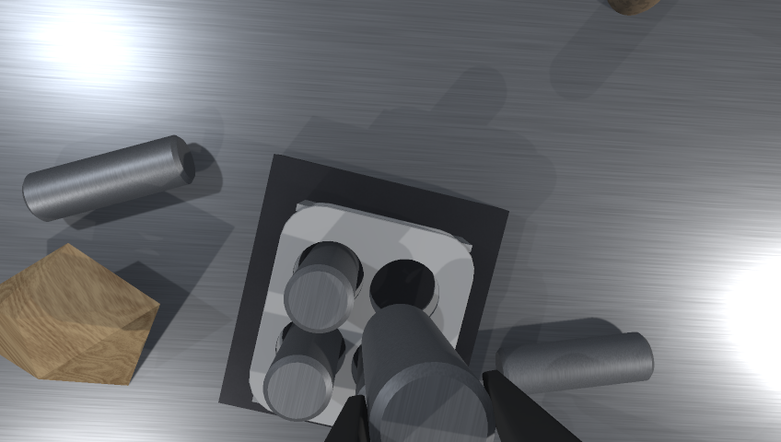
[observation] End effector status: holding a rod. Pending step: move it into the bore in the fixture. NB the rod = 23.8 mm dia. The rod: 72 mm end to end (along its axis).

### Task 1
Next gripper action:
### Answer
Swing the rod's rear end 2 deg to the left and 5 deg toward the bottom of the picture, pivoting on its leading end. Shift the rod 5 mm to the right. Then slide it straight in.
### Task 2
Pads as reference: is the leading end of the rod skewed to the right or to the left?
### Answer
Left
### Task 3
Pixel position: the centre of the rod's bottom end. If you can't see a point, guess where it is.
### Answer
(399, 340)
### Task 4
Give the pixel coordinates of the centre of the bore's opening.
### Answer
(404, 293)
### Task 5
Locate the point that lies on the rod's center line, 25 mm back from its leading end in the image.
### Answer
(407, 361)
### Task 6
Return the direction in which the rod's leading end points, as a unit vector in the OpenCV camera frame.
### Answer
[-0.07, -0.01, 1.00]
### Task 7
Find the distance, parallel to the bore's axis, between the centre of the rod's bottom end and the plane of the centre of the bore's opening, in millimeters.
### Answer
Hard to tell from nearly end-on: about 48 to 73 mm. A side view would settle it.
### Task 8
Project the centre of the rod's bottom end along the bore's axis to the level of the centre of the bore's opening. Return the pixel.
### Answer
(393, 298)
